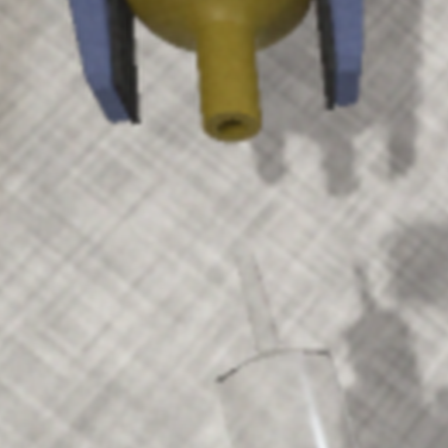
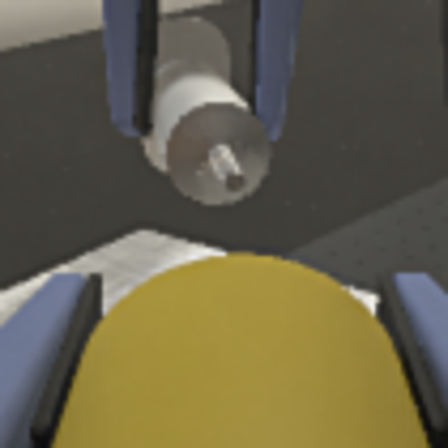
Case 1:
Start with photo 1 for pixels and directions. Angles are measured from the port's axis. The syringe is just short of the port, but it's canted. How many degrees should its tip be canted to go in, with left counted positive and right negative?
-9.4°
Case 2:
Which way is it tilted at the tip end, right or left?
left
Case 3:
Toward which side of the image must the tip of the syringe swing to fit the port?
Right
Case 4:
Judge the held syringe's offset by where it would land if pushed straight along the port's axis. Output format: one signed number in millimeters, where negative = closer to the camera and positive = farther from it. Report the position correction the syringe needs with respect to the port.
7.7
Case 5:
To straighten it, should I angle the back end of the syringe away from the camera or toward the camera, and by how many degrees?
Toward the camera, 1.9 degrees
